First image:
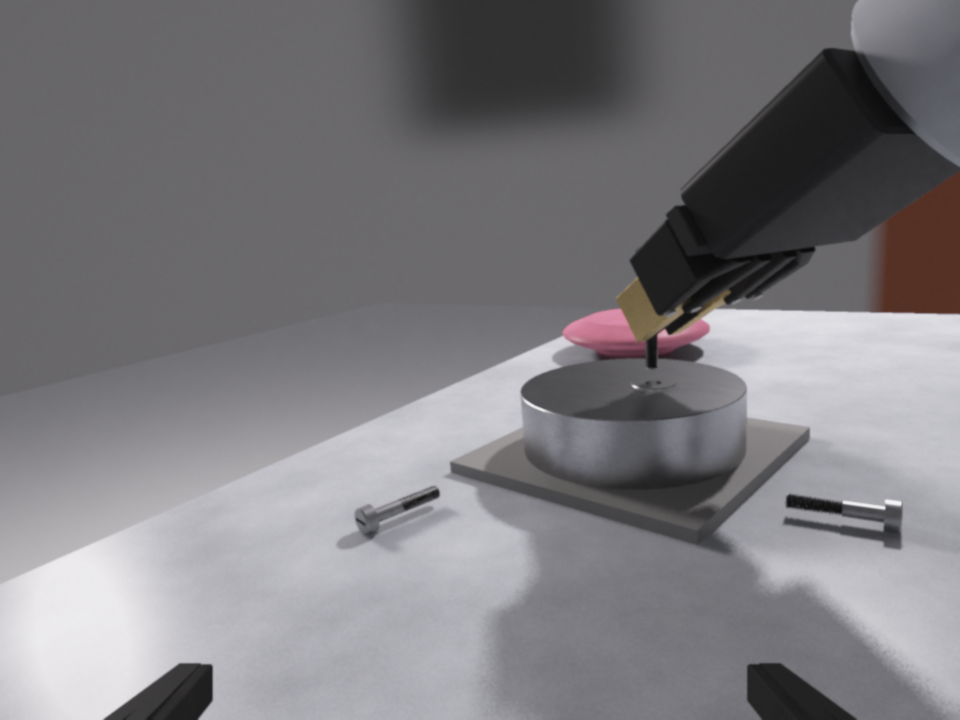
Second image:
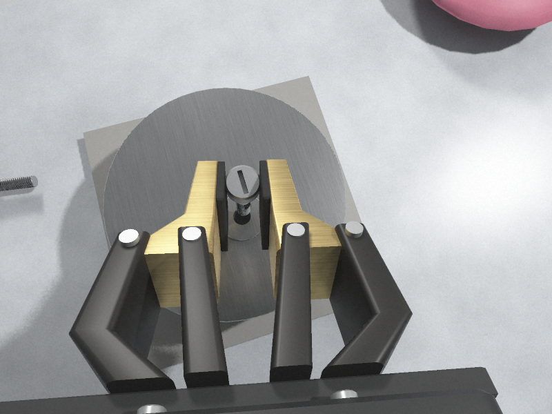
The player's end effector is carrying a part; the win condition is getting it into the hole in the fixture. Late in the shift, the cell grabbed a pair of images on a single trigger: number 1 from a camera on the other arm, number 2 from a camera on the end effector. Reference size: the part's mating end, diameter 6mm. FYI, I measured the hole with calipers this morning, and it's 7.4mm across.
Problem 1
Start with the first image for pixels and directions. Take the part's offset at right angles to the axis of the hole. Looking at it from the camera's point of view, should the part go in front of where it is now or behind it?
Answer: front
